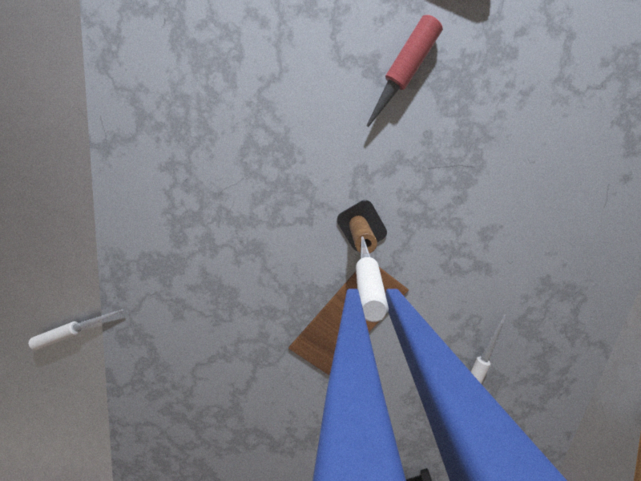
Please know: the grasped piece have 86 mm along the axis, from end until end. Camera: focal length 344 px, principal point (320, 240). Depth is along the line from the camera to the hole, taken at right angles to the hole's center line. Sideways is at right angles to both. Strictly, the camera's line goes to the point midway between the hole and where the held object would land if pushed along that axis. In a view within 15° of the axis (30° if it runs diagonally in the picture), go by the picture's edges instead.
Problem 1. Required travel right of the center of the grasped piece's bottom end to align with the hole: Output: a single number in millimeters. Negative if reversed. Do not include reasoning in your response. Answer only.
0.6
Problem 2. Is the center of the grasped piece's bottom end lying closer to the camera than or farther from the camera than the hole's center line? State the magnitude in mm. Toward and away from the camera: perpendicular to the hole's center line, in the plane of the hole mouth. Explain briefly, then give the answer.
Leading end at (362, 237), hole at (366, 244)
Gap along the axis ≈ 1.5 mm
Pushed straight in, it lands at (362, 236)
Its miss has a component of 8.5 px closer to the camera
Scale that way ≈ 1.53 px/mm
Offset = 8.5 / 1.53 = 5.6 mm
=> closer, 5.6 mm
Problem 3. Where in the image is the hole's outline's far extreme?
(368, 248)
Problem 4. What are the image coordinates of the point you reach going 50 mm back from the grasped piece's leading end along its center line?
(367, 271)
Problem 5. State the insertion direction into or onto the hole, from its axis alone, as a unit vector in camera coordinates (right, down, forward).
[0.00, -0.30, 0.95]
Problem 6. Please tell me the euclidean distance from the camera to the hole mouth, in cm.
21.5 cm
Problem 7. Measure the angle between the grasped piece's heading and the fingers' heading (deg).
4°
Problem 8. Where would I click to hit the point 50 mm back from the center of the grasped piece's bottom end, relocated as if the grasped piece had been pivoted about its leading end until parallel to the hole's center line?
(374, 268)
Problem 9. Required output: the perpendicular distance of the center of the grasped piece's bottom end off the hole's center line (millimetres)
5.6 mm
